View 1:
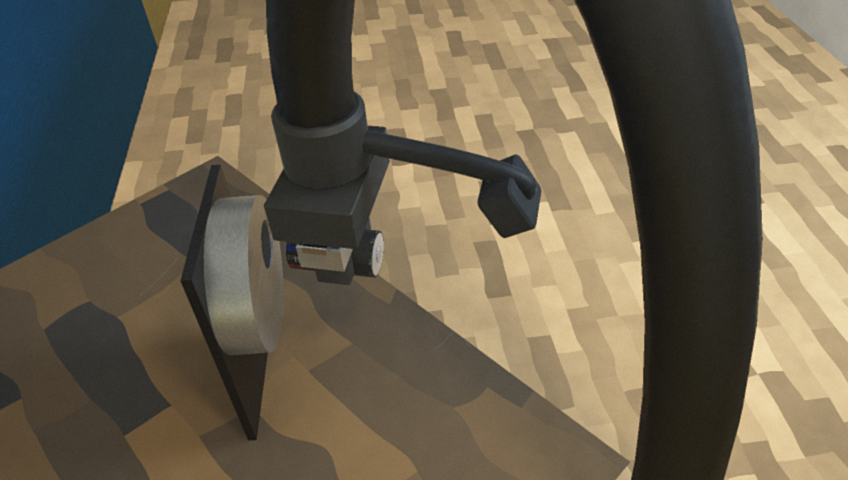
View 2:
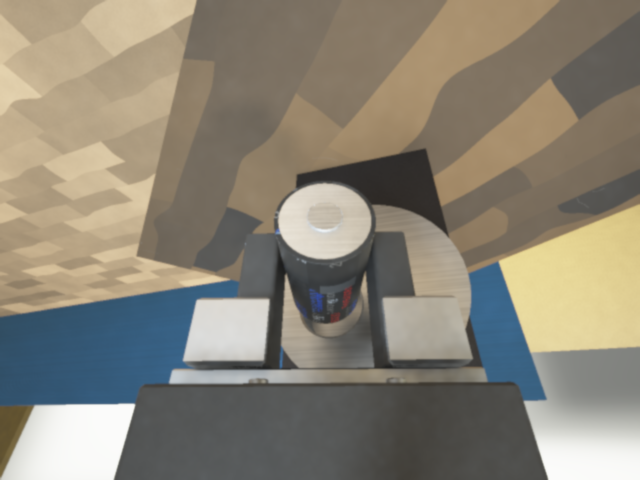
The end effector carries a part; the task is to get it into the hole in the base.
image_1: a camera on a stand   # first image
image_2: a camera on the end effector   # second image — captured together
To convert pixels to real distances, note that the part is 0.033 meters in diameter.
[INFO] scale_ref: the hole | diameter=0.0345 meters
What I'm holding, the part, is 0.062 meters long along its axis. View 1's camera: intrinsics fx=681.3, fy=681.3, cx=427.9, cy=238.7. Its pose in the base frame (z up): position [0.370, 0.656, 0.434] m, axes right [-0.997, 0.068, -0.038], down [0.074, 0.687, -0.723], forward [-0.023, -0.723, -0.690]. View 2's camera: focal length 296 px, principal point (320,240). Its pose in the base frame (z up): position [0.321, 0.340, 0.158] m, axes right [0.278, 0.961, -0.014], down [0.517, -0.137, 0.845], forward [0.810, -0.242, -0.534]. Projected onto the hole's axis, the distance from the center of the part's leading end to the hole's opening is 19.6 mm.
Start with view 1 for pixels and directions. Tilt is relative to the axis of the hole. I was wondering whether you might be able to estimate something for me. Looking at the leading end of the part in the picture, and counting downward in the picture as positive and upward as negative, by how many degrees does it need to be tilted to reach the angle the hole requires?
+10°
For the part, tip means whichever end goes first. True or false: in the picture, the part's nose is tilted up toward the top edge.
True
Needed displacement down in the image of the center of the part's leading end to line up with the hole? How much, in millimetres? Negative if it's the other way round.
-2
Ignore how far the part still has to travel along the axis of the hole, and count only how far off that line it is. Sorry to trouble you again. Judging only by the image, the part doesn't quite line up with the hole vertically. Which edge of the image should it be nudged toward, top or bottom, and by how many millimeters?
Top, 2 mm
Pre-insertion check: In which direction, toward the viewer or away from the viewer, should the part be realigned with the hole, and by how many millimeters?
Away from the viewer, 2 mm
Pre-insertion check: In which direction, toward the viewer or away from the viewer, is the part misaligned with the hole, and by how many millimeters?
Toward the viewer, 2 mm
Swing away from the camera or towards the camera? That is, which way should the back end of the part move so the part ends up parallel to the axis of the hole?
away
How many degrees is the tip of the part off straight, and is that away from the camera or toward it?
11°, away from the camera
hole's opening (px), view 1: (267,245)
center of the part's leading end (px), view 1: (294,245)
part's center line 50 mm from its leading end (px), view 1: (362,252)
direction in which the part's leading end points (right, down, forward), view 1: [-0.98, -0.10, 0.17]
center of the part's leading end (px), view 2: (325,290)
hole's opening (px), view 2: (330,304)
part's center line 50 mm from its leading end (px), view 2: (325,236)
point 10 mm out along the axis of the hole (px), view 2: (325,297)
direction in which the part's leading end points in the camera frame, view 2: [0.02, 0.53, 0.85]
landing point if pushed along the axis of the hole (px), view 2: (335,304)
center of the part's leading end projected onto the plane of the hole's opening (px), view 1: (266,247)
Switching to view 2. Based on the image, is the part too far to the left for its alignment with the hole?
No
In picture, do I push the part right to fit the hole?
No
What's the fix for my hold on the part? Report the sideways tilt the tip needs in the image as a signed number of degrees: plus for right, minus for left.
15°
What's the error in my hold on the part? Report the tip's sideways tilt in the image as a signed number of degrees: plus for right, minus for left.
-15°
